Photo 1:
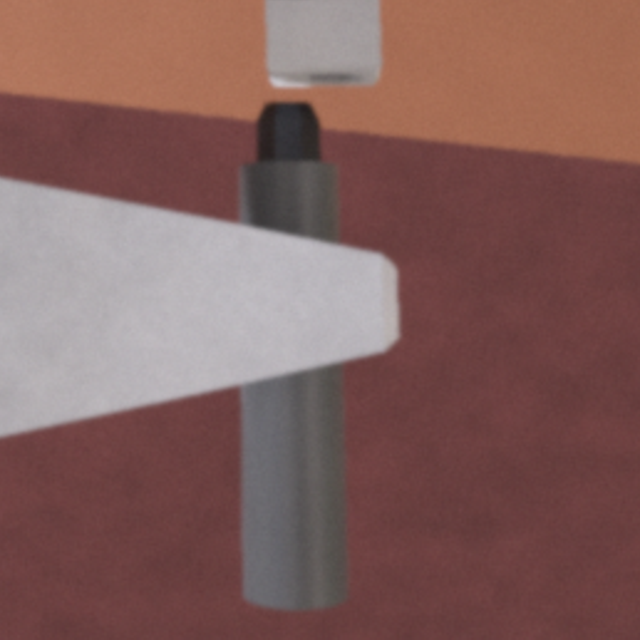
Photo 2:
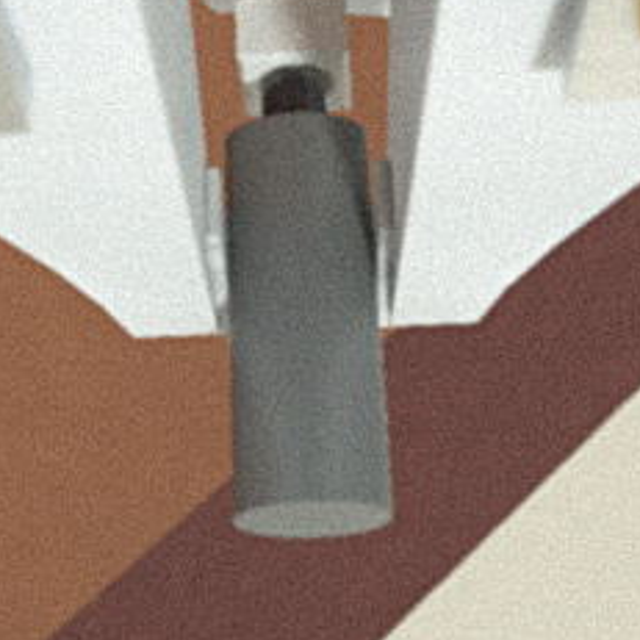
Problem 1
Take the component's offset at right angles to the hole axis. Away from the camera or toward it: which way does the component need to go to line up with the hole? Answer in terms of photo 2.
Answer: away
